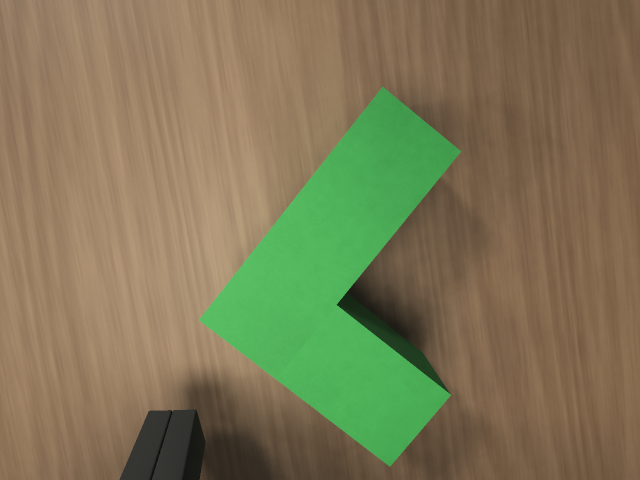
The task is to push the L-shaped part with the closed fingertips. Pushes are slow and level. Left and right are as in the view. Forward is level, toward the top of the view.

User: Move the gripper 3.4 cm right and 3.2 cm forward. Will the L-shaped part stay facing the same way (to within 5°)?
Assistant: Yes.
